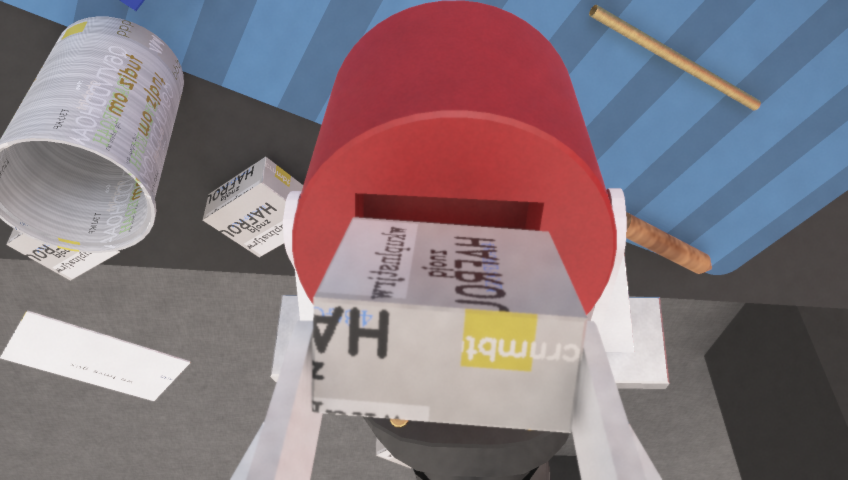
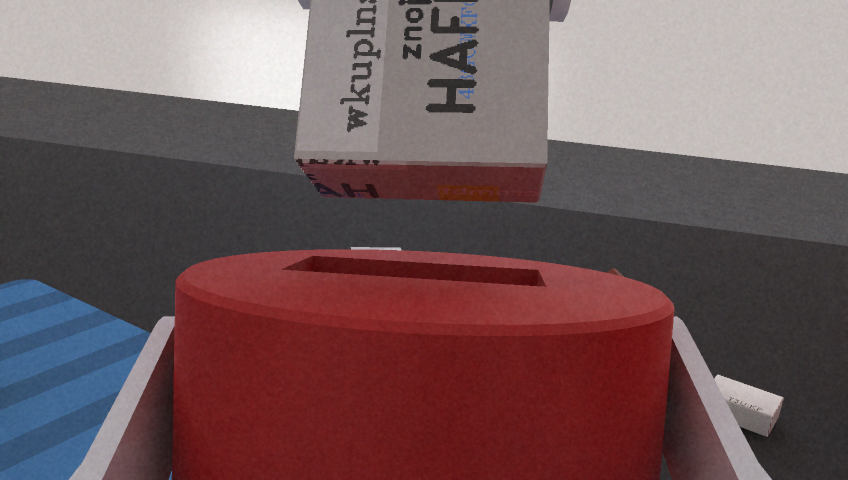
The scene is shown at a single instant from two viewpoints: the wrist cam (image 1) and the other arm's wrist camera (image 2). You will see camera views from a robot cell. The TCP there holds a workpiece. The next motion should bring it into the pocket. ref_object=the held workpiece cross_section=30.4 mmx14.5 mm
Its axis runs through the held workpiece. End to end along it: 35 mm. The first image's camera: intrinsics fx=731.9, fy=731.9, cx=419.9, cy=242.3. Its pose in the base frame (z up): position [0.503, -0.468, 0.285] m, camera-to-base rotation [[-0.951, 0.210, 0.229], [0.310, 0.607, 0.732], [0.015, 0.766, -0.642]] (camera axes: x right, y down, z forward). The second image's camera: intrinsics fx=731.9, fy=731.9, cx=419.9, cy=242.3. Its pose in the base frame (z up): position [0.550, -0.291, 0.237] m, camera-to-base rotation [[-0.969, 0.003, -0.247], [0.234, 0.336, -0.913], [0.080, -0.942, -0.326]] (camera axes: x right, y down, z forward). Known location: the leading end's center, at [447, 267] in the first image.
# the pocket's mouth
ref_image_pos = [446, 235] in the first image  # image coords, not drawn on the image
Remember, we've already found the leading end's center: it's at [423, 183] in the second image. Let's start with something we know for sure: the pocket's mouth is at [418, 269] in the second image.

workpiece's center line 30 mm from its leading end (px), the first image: [445, 349]
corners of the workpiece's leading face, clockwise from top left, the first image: [353, 216], [548, 231], [537, 317], [350, 302]
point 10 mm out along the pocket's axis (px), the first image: [446, 272]
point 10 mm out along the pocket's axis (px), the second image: [422, 191]
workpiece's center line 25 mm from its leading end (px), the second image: [433, 10]
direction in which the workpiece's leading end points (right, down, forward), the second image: [-0.06, 0.97, -0.24]
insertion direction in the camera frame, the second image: [-0.05, 0.99, 0.09]
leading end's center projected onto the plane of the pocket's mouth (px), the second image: [419, 268]
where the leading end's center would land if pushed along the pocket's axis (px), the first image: [447, 227]
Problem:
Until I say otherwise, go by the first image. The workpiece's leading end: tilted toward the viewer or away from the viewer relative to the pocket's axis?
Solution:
away
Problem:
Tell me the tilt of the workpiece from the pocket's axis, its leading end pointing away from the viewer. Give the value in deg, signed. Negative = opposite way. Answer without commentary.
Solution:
19
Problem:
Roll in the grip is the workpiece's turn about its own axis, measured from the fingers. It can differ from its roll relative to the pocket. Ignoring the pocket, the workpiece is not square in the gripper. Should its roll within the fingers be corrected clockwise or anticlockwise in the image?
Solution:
Anticlockwise
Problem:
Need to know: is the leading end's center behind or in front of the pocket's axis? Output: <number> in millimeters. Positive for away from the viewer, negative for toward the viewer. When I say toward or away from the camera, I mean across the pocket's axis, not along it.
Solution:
-1.7
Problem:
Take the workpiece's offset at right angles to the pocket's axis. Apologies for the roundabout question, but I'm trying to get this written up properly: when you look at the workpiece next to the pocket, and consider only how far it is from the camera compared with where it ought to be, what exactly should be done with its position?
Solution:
Move it farther from the camera
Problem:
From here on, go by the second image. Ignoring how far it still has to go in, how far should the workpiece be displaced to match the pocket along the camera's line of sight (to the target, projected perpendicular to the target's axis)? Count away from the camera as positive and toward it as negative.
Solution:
-1.7 mm
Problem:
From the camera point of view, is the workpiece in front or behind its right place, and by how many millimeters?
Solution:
Behind, 1.7 mm
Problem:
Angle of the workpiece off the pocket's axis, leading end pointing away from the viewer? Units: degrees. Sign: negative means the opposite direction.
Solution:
-19
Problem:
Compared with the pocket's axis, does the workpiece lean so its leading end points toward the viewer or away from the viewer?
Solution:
toward
